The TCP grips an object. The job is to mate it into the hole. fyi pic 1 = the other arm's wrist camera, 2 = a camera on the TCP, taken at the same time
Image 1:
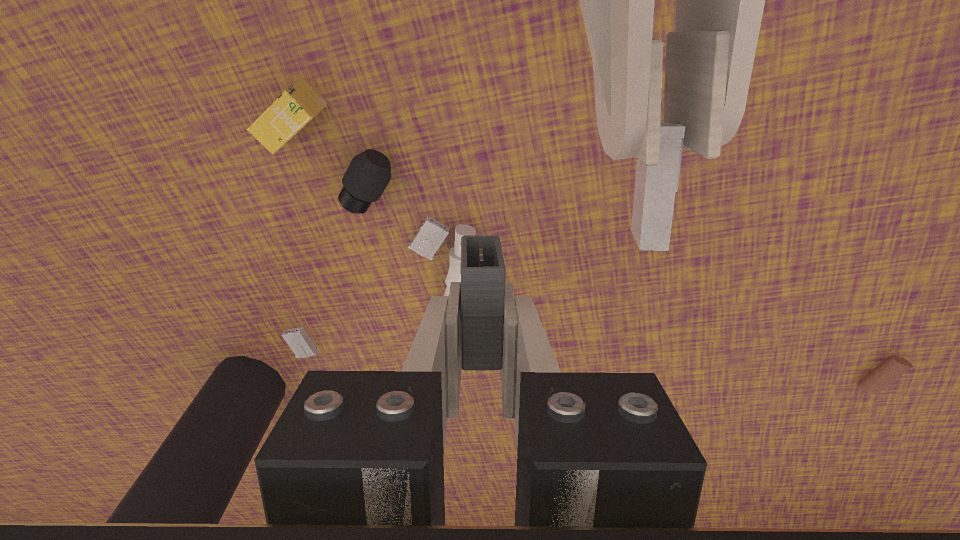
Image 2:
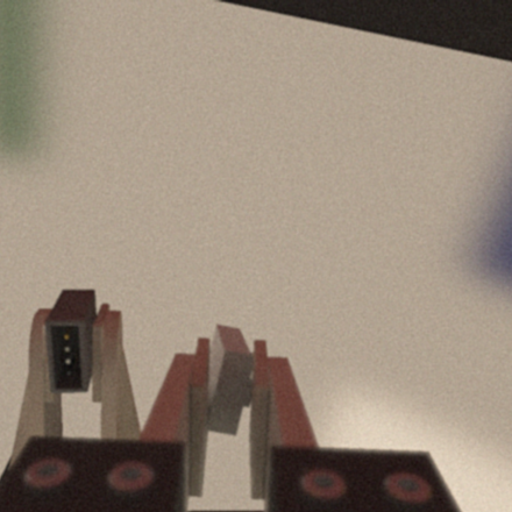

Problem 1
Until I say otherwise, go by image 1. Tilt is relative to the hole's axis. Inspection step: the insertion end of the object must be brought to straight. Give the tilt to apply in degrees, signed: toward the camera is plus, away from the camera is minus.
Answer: -6°
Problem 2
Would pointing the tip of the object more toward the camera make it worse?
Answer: Yes
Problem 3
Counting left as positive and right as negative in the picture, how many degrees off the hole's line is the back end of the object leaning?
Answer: 2°
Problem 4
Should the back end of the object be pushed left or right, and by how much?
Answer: Right, 2°
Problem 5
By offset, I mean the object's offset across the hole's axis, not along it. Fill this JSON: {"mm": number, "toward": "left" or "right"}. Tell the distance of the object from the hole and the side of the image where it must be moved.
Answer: {"mm": 34.0, "toward": "left"}
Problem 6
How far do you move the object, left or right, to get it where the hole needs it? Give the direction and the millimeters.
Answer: 34.0 mm left
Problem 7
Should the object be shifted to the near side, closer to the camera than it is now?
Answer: Yes
